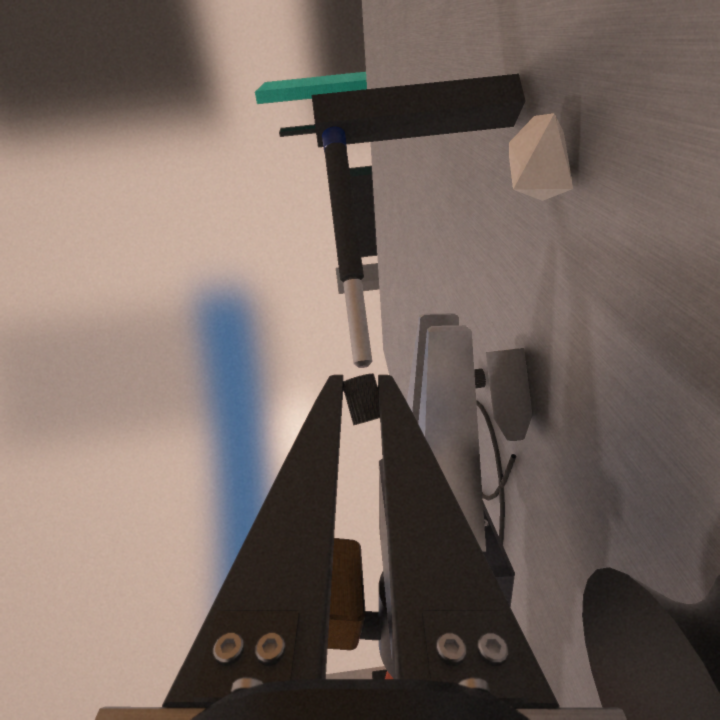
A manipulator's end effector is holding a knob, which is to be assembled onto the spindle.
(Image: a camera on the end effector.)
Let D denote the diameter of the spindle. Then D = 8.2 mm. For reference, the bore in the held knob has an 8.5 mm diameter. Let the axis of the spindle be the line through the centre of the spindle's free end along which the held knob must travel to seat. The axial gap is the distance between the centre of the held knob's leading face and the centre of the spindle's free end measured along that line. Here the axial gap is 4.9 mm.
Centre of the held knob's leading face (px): (357, 378)
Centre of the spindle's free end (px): (363, 366)
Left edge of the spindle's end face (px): (358, 367)
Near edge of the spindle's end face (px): (363, 365)
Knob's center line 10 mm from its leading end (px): (364, 401)
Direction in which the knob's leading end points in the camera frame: [-0.27, -0.95, 0.16]
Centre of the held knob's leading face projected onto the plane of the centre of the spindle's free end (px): (356, 366)
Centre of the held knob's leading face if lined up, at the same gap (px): (364, 378)
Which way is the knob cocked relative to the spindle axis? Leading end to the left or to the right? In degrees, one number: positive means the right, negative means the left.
-9
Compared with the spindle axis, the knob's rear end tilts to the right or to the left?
Right
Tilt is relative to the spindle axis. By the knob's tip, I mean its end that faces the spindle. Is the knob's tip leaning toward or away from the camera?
It's leaning toward the camera.
